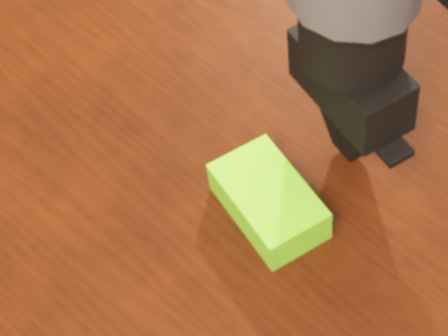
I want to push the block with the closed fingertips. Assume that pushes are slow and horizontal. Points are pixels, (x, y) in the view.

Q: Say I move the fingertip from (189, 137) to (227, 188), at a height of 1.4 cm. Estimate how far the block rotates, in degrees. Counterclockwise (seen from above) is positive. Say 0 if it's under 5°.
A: 13
